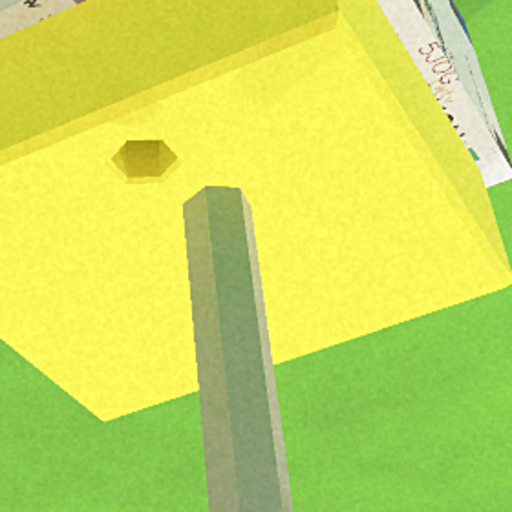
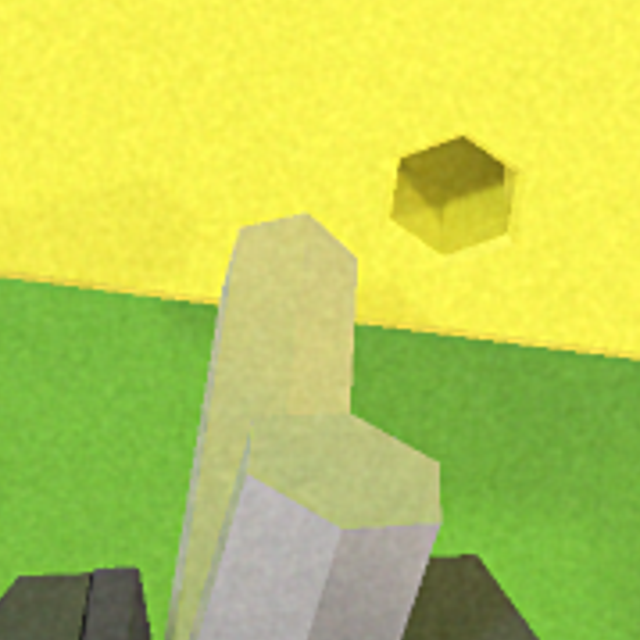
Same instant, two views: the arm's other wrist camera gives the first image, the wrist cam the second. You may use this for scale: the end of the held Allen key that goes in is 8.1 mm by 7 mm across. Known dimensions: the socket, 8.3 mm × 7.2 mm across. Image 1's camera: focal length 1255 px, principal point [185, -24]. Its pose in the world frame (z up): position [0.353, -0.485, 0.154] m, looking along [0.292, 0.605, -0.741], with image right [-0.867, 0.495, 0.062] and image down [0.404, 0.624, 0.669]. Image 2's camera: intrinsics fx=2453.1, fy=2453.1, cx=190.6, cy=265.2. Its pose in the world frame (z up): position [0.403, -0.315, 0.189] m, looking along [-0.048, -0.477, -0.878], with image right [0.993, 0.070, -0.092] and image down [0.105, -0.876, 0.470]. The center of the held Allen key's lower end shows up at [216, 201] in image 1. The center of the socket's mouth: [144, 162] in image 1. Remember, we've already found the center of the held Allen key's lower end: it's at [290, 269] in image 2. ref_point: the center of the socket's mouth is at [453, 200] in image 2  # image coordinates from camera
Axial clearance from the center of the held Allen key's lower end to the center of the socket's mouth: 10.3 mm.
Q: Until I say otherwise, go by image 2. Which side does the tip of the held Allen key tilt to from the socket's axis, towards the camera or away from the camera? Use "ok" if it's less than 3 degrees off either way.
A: ok

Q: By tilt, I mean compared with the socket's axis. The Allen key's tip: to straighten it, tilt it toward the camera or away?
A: Toward, by 2°.

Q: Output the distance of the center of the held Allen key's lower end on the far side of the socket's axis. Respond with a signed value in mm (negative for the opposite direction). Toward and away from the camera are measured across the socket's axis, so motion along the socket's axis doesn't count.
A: -0.2

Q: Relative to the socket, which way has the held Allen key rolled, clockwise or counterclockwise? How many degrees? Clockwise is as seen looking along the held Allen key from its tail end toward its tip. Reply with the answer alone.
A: 8 degrees clockwise

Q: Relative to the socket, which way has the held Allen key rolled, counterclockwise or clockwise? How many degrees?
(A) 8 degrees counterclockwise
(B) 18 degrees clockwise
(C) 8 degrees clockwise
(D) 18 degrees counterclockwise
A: C

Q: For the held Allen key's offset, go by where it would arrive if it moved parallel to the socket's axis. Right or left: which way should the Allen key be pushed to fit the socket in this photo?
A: It should be pushed to the right.

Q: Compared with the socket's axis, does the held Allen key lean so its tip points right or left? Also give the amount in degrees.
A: 0 degrees
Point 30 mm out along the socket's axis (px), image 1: [155, 385]
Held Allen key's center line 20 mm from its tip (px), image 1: [234, 362]
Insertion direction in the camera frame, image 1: [-0.06, -0.67, 0.74]
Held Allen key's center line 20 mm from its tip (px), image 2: [270, 447]
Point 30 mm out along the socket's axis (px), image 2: [454, 470]
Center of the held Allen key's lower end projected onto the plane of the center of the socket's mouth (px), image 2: [299, 189]
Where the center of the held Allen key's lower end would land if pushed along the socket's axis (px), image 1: [209, 132]

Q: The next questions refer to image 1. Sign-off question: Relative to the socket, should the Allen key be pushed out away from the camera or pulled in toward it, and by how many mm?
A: Out away from the camera, 4.5 mm

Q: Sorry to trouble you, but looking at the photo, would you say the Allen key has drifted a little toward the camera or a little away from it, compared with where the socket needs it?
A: toward
